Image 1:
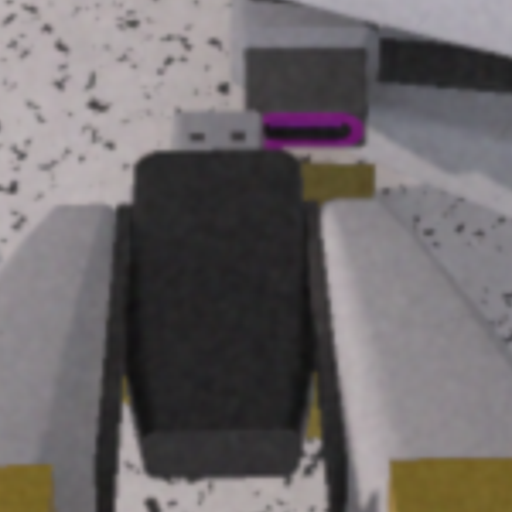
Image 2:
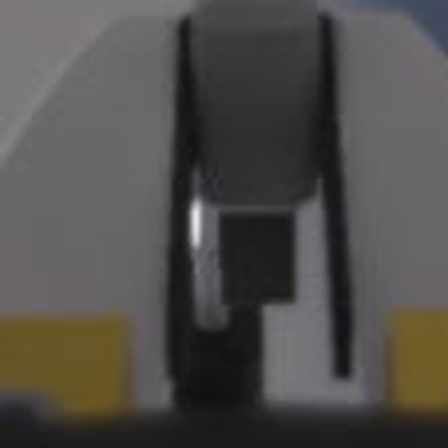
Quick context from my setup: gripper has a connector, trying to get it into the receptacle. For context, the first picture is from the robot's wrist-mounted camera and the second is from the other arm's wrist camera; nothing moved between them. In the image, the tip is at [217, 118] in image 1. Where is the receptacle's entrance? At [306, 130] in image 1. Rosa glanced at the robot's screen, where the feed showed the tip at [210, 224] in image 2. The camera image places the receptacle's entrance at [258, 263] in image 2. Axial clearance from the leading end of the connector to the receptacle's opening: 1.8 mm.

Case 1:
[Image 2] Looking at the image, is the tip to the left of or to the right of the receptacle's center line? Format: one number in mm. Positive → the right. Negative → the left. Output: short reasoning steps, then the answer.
Tip at [210, 224], receptacle at [258, 263]
Gap along the axis ≈ 1.8 mm
Pushed straight in, it lands at [210, 204]
Its miss has a component of 47.3 px to the left
Scale that way ≈ 13.16 px/mm
Offset = 47.3 / 13.16 = 3.6 mm
Answer: -3.6
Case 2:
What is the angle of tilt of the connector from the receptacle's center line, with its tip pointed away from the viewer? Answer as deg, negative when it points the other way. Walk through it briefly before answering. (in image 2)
Tip at [210, 224]
10 mm back along its center line: [212, 336]
If it were straight, that would be at [212, 334]
The difference has a component of 2.4 px toward the viewer
At about 7.64 px/mm, that's 2.4 / 7.64 = 0.3 mm
Its tail end leans asin(0.3 / 10) = 2° that way, so its tip points away from the viewer
Answer: 2
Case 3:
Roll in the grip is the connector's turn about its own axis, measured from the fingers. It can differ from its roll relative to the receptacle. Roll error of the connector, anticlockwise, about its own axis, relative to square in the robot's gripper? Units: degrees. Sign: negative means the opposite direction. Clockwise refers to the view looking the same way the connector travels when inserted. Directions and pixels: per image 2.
1
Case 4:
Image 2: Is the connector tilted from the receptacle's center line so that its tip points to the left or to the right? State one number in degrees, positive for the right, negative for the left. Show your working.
Tip at [210, 224]
10 mm back along its center line: [212, 336]
If it were straight, that would be at [212, 334]
The difference has a component of 0.1 px to the left
At about 12.55 px/mm, that's 0.1 / 12.55 = 0.0 mm
Its tail end leans asin(0.0 / 10) = 0° that way
Answer: 0
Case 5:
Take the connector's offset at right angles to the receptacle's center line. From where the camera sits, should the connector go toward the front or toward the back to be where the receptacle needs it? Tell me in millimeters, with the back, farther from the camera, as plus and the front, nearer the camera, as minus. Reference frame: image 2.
-8.2 mm
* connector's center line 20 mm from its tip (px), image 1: [219, 302]
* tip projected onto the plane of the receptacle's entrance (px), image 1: [217, 103]
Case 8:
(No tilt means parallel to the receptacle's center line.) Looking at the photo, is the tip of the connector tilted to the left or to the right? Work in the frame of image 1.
To the left.
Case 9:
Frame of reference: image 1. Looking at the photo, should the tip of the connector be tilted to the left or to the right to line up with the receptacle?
To the right.
